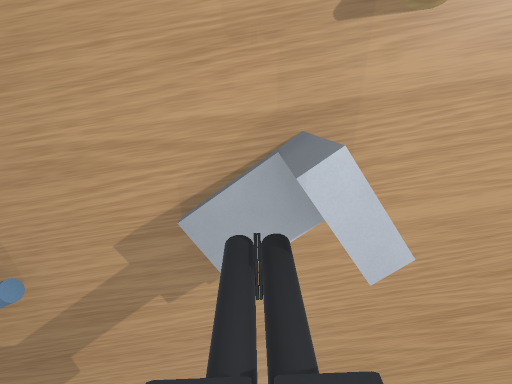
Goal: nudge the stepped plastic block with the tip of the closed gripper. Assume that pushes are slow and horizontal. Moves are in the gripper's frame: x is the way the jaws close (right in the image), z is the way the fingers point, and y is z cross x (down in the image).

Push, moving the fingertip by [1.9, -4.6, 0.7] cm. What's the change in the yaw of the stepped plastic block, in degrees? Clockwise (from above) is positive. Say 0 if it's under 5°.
21
